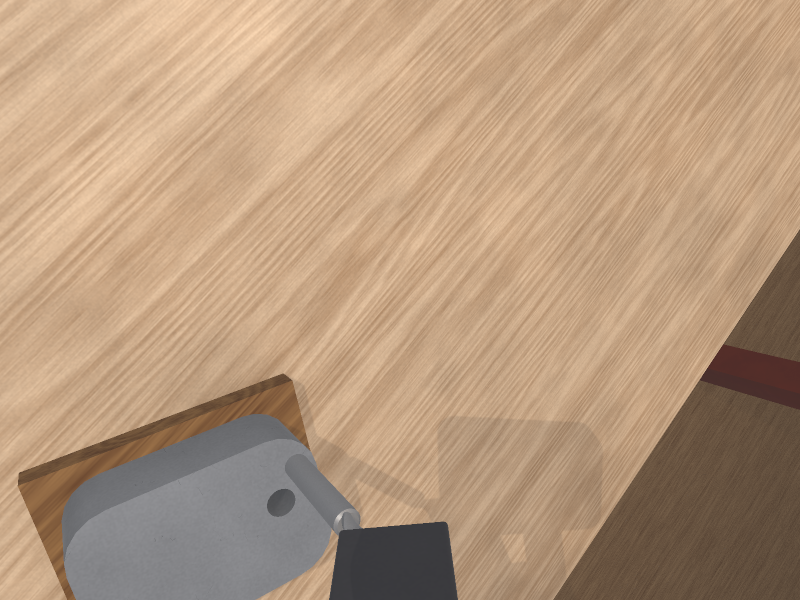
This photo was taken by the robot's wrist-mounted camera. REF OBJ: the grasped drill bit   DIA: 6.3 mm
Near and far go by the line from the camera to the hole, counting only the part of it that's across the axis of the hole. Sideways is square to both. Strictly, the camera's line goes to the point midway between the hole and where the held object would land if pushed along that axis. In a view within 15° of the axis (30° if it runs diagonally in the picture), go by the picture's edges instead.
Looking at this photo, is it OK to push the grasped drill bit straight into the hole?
Not yet. Move the grasped drill bit 8.8 mm left and 12.4 mm away from the camera. Then guide it straight in.

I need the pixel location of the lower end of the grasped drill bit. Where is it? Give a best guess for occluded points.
(295, 464)

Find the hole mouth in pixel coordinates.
(281, 502)

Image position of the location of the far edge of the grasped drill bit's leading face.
(301, 471)

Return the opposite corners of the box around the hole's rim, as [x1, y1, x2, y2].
[267, 488, 295, 516]

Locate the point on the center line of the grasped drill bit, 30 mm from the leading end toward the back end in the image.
(345, 520)

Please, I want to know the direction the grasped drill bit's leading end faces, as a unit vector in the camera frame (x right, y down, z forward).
[-0.50, -0.17, 0.85]

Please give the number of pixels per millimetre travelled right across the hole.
3.9

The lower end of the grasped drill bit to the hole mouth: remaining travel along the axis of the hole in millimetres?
9.9 mm

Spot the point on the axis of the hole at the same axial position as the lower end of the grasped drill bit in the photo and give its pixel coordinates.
(294, 520)

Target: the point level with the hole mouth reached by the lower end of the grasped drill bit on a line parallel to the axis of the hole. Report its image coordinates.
(282, 450)

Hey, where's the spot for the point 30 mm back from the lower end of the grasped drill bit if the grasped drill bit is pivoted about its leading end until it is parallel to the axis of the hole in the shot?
(347, 521)
